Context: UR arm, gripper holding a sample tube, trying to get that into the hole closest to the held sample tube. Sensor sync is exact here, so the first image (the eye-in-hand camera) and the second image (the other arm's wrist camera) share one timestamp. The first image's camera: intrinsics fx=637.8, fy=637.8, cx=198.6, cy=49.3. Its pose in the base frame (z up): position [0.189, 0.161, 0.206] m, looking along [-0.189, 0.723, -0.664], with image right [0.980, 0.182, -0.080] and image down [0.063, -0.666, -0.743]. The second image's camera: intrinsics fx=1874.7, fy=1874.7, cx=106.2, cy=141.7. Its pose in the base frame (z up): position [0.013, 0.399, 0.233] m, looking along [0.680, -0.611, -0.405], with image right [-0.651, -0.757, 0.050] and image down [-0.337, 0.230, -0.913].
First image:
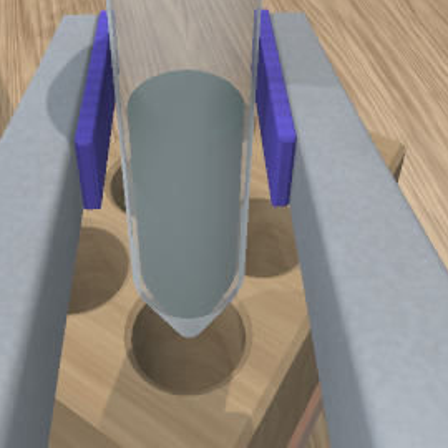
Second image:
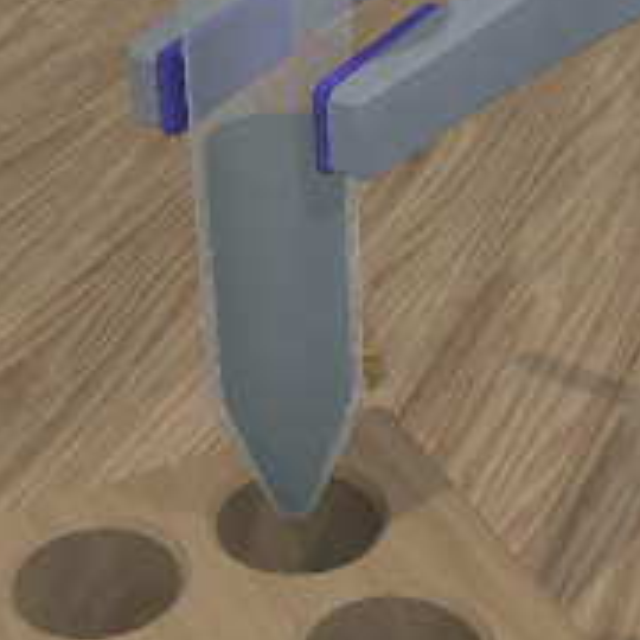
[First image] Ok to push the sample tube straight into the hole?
Yes. It's lined up and straight, so push it straight in.
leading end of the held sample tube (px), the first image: [189, 325]
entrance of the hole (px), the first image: [188, 330]
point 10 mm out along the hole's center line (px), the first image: [188, 302]
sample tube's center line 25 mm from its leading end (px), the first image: [188, 250]
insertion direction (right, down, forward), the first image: [0.00, 0.82, 0.57]
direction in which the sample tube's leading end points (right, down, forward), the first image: [0.00, 0.82, 0.57]
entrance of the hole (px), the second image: [296, 514]
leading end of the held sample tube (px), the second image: [293, 507]
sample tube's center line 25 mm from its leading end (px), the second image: [285, 366]
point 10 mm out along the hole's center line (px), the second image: [293, 459]
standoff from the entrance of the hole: 1.3 mm
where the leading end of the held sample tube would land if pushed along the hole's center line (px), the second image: [293, 514]
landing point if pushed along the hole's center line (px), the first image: [189, 329]
